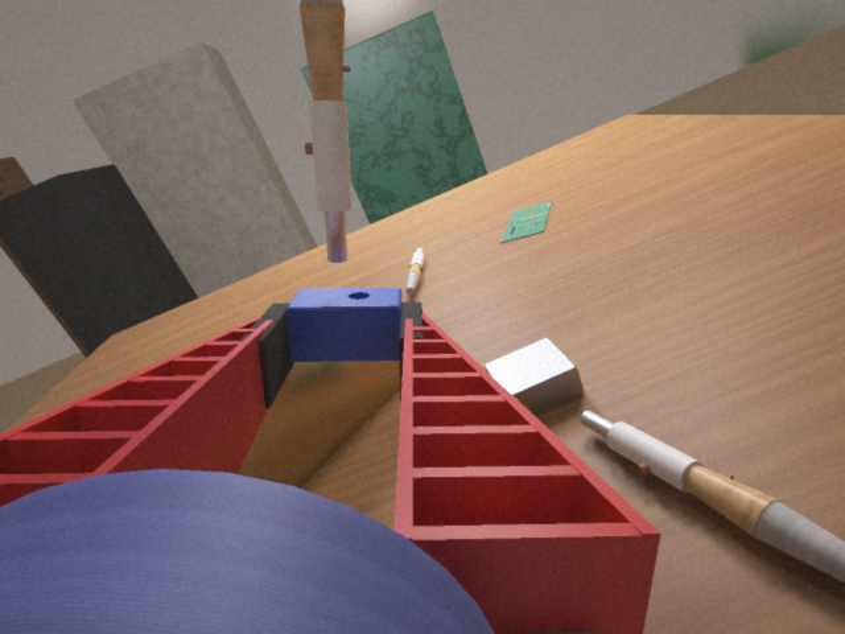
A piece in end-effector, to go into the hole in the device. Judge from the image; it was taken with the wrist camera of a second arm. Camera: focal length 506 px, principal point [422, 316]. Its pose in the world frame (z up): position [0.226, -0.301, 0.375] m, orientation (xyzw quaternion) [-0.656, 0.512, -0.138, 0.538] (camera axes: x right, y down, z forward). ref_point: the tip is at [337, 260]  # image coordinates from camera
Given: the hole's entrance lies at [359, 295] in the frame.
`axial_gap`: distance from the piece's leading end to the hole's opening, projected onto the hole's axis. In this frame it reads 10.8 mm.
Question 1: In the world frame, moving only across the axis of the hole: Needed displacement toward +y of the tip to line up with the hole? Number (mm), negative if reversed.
-7.7

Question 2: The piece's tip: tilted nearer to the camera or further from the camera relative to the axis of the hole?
nearer

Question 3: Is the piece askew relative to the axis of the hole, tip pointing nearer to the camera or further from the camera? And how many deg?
2° nearer

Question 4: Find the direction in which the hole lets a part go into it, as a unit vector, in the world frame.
[-0.21, 0.30, -0.93]

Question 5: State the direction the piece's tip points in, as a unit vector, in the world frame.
[-0.24, 0.29, -0.93]

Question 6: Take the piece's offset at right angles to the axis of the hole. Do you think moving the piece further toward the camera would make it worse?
No

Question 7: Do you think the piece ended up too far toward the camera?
No

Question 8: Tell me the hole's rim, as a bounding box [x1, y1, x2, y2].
[348, 292, 369, 299]

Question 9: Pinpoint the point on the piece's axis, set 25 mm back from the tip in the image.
[332, 182]

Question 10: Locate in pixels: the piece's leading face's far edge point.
[337, 258]

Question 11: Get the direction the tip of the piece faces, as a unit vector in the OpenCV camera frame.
[0.00, 0.94, 0.34]

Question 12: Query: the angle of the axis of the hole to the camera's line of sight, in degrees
70

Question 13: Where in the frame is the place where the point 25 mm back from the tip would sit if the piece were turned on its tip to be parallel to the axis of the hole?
[332, 183]

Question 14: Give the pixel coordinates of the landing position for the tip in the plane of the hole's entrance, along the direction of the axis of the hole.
[339, 291]
